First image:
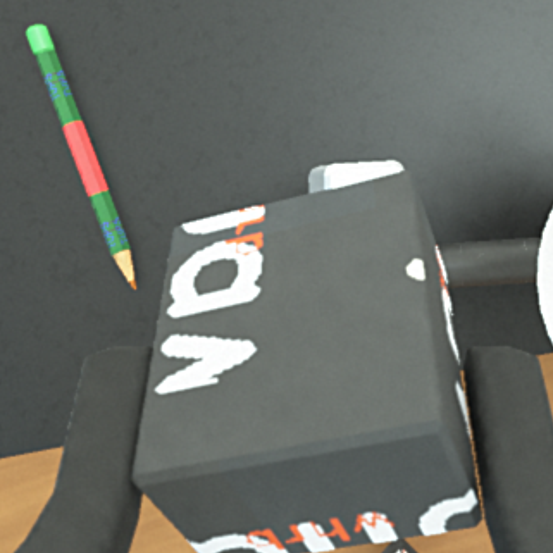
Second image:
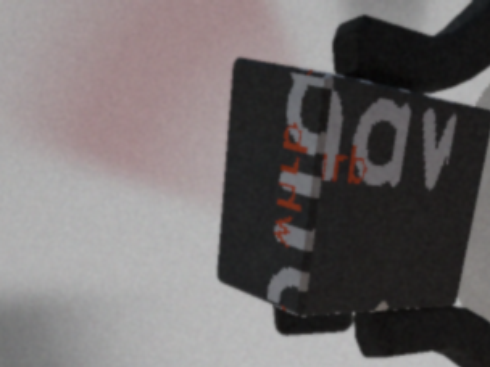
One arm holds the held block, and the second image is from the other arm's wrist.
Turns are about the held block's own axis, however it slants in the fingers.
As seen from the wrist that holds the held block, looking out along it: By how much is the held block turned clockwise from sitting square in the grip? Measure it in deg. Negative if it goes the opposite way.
-18.5
